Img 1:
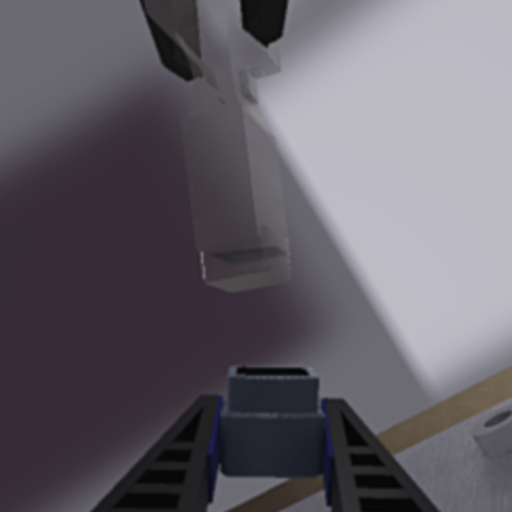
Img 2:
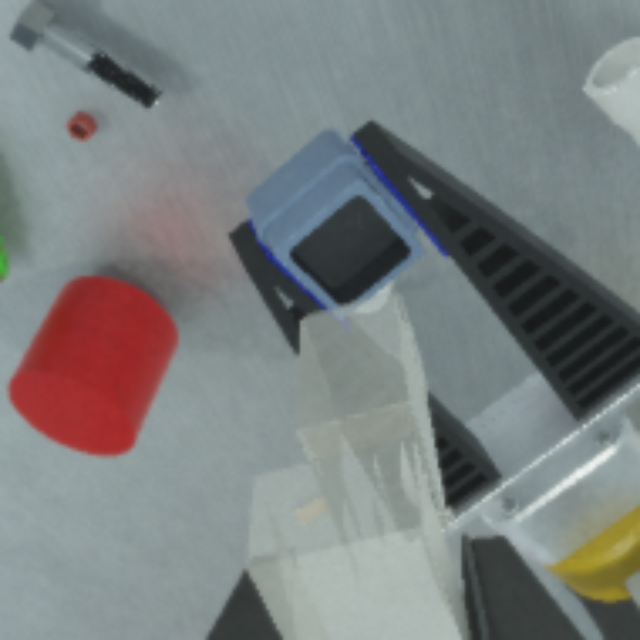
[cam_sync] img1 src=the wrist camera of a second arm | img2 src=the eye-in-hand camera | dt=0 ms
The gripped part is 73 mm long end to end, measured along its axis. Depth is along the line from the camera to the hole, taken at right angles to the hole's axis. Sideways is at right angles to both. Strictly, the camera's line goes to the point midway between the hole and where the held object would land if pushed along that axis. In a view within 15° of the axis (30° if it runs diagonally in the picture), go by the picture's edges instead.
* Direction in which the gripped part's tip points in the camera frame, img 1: [0.12, 0.99, -0.05]
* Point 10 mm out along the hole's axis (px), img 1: [272, 330]
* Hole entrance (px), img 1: [272, 371]
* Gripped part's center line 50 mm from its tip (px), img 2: [379, 538]
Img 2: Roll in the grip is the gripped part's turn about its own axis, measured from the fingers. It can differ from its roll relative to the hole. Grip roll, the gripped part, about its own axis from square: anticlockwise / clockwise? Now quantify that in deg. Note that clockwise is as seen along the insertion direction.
Anticlockwise, 12°
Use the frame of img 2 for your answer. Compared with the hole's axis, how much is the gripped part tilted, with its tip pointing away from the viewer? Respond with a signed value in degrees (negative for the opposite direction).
9
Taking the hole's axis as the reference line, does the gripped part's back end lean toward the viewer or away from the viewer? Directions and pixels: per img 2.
Toward
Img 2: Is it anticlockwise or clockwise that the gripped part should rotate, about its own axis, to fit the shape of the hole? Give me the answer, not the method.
Anticlockwise
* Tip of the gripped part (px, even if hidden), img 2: [364, 342]
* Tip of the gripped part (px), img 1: [249, 282]
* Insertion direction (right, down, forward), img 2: [-0.24, -0.59, 0.77]
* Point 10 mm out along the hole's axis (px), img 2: [365, 278]
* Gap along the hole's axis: 22 mm
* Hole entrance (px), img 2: [351, 252]
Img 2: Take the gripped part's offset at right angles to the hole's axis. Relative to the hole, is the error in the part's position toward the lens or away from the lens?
Away from the lens
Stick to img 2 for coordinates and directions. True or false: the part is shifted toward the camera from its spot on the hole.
False
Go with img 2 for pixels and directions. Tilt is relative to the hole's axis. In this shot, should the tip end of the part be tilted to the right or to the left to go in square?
It should be tilted to the left.
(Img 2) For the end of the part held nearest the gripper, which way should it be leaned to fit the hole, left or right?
right
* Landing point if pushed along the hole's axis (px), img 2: [334, 280]
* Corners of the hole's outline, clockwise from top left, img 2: [285, 253], [359, 191], [414, 252], [343, 310]
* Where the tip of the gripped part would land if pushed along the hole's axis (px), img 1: [248, 372]
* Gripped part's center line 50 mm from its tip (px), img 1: [224, 80]
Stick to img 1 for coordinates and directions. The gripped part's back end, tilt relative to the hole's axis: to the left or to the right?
Left
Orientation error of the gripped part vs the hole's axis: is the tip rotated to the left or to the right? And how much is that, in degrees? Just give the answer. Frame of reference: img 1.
Right, 8°
